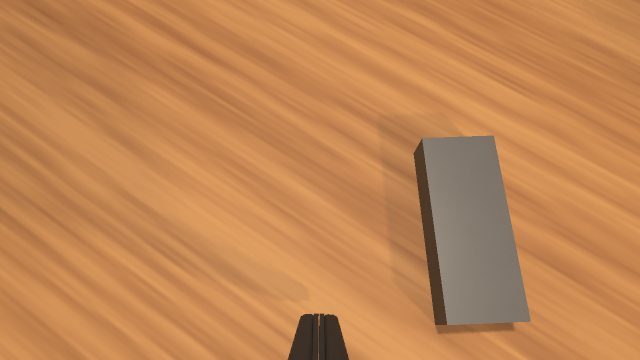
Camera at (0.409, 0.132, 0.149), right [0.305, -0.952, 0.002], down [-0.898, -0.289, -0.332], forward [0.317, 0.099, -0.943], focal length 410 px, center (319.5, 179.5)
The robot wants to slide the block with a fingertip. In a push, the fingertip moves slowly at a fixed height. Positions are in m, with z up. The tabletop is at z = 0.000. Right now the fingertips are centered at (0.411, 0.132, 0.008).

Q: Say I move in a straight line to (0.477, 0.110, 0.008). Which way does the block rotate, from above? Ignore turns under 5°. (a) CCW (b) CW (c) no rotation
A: b

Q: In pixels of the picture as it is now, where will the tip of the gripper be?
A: (431, 159)

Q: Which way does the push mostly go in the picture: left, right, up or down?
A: up
